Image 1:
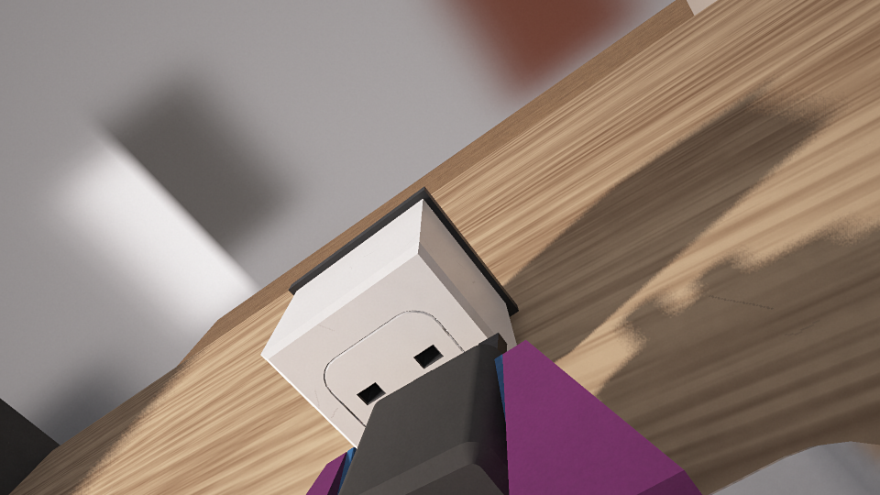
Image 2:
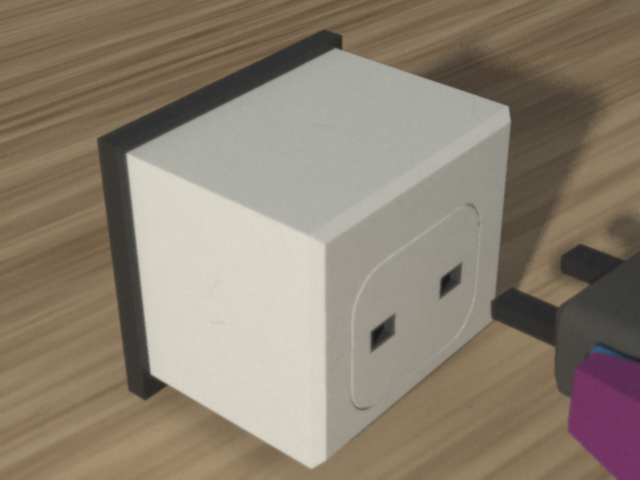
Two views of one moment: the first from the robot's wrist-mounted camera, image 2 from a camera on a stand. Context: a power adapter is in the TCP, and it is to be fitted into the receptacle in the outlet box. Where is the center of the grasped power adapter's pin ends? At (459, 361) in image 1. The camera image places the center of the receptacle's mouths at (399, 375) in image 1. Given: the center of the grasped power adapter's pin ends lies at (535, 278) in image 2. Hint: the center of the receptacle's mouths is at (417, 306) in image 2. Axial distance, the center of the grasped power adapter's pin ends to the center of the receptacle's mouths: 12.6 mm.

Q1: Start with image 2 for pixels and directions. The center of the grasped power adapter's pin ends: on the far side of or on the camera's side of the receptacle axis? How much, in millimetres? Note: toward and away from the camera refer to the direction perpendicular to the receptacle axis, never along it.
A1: Far side, 17 mm
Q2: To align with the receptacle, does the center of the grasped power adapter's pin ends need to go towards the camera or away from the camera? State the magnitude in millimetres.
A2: Towards, 17 mm
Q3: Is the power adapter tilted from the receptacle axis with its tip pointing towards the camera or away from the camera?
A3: Away
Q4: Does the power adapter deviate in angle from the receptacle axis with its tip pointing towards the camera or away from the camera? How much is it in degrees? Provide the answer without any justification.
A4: Away, 8°
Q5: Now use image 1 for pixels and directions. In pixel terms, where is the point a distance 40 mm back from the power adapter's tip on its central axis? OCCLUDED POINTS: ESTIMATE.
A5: (438, 471)
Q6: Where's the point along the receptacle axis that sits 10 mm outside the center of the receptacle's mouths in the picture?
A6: (397, 396)
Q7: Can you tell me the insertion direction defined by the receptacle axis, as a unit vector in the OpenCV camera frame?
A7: [-0.01, -0.36, 0.93]
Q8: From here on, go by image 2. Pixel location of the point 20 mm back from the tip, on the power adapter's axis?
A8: (621, 314)
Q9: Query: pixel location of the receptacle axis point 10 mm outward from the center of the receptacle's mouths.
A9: (461, 326)
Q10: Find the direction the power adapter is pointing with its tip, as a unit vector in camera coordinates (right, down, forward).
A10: [-0.69, -0.32, 0.65]
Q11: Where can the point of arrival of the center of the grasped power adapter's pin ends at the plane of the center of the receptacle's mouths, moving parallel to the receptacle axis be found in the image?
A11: (481, 256)
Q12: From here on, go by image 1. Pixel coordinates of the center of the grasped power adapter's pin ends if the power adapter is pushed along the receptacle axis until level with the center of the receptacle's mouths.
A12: (457, 337)
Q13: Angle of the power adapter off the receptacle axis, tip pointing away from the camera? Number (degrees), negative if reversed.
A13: 0
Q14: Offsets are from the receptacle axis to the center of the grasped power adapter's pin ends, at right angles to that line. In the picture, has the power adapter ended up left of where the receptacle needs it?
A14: No
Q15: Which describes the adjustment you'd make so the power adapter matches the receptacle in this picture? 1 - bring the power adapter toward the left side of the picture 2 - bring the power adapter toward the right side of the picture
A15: 1
